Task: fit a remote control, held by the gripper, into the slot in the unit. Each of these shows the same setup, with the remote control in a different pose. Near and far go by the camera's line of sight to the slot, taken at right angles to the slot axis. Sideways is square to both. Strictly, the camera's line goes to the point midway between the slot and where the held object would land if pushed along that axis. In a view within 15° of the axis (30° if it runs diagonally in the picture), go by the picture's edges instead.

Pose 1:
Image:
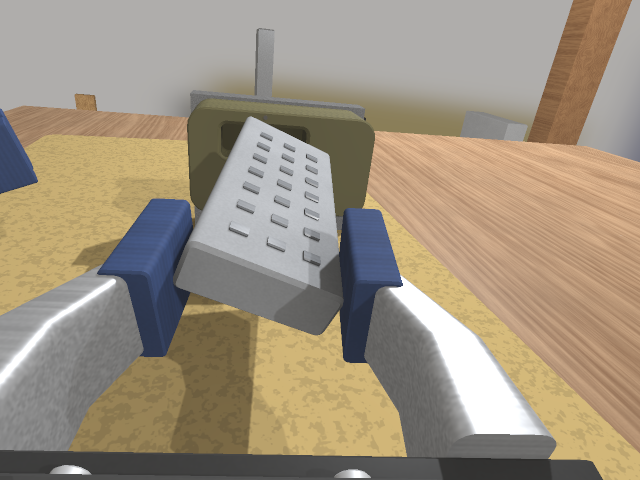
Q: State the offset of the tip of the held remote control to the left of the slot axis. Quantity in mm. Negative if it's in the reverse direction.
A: -8
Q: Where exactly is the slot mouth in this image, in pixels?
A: [264, 143]

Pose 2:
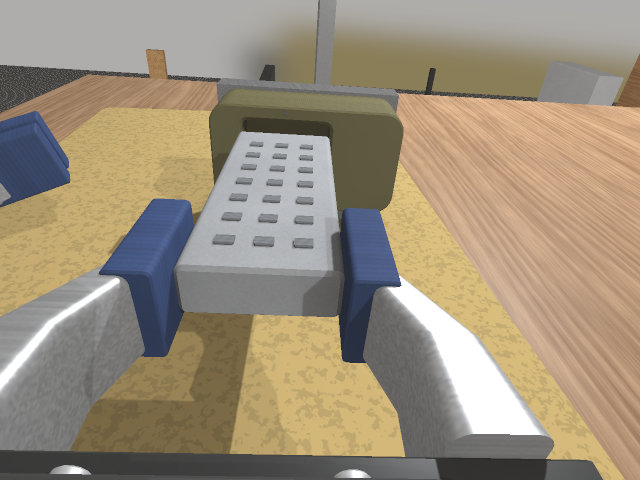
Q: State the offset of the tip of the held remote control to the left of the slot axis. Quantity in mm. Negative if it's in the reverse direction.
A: 0
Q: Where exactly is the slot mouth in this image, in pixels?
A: [285, 139]

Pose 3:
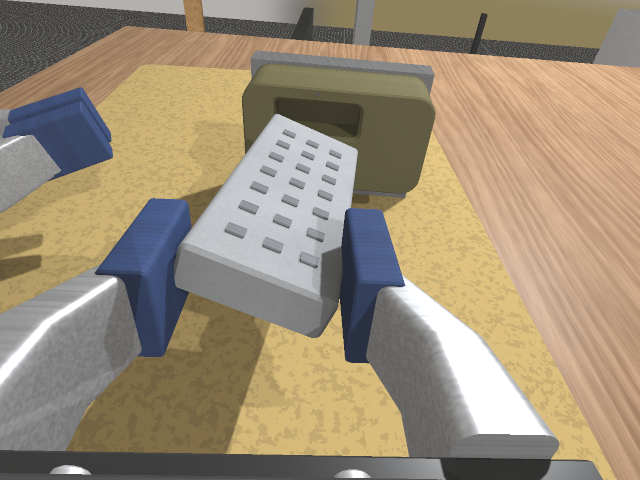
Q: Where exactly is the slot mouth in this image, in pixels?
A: [316, 120]

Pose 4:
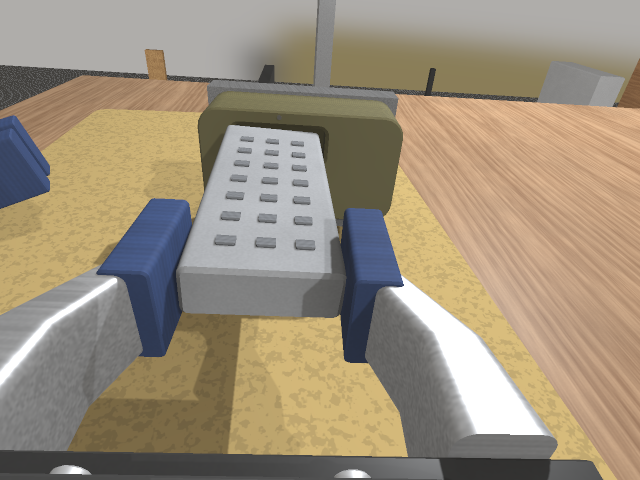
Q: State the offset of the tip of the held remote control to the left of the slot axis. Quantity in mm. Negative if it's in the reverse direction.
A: +3
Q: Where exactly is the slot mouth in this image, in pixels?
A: [279, 145]

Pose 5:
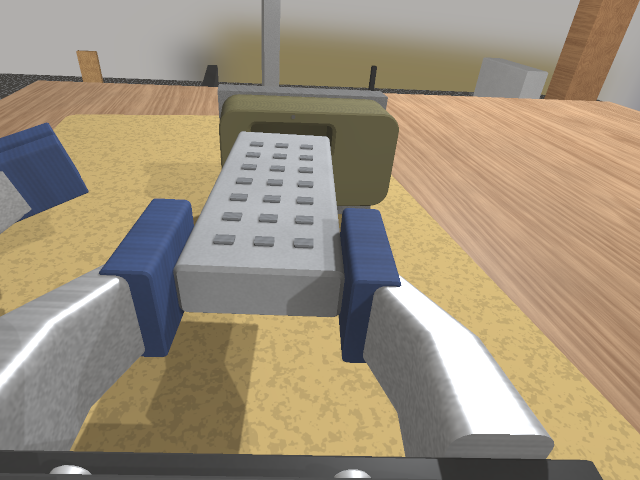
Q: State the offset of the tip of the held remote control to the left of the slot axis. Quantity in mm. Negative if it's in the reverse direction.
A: +5
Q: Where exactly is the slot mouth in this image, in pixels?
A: [292, 141]

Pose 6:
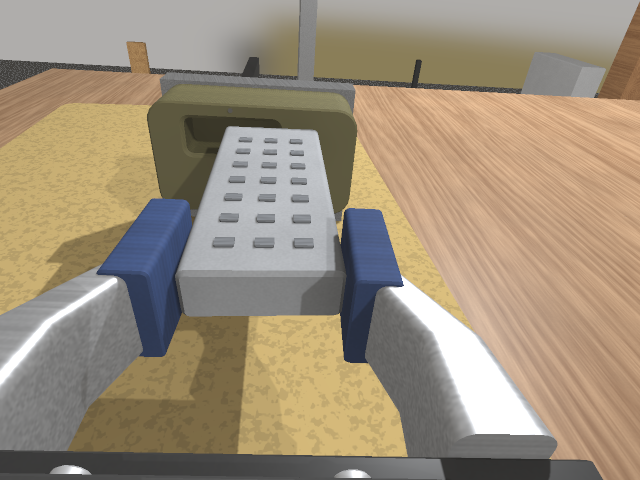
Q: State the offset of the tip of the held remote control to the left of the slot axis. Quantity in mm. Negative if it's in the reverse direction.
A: -18
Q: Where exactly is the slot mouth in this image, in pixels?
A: [231, 138]

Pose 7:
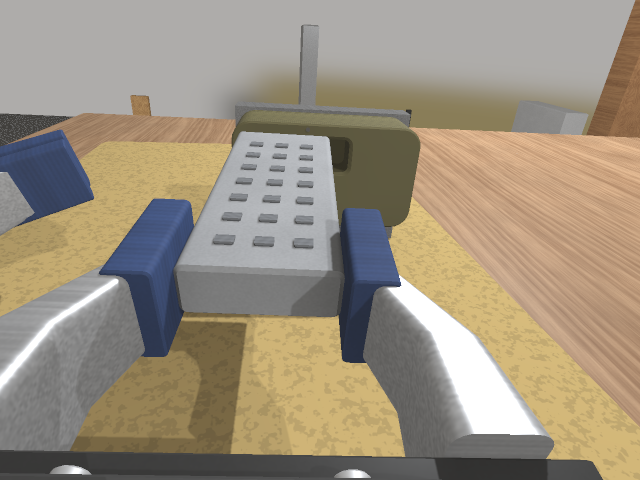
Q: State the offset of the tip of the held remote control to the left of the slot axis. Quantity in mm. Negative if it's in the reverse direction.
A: +11
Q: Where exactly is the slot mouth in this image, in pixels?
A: [306, 155]

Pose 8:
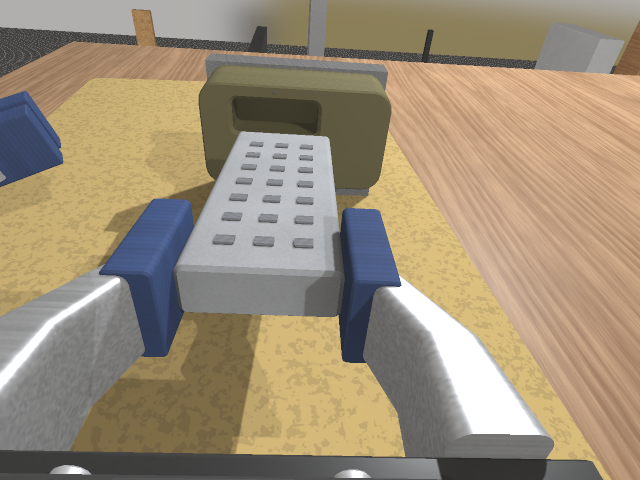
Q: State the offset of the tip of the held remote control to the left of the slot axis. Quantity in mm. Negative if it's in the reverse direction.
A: -6
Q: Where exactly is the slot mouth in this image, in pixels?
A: [275, 118]
